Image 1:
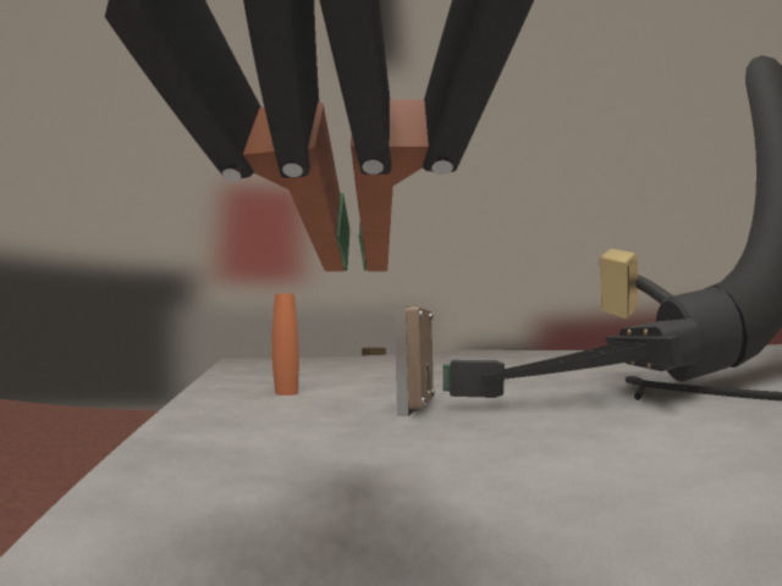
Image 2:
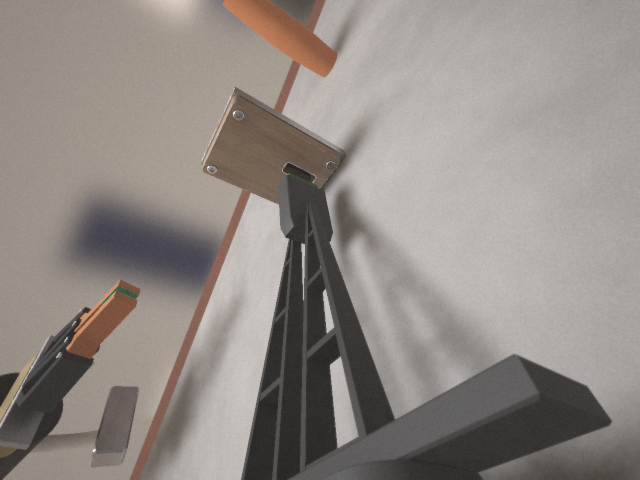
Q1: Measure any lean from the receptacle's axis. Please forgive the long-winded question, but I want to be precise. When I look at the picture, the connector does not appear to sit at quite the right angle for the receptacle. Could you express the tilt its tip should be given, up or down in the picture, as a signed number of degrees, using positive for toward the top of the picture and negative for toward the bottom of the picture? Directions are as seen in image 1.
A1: -3°
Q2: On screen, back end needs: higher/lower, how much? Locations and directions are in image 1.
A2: Higher, 3°
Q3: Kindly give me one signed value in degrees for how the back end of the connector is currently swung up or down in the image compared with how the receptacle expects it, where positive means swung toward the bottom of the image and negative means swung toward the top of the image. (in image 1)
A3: +3°
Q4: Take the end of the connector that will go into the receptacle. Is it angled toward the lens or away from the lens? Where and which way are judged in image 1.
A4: Away from the lens
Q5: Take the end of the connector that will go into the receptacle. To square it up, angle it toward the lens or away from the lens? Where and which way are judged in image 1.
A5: Toward the lens
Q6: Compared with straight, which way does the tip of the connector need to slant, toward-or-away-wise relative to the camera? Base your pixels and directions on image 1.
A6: Toward the camera
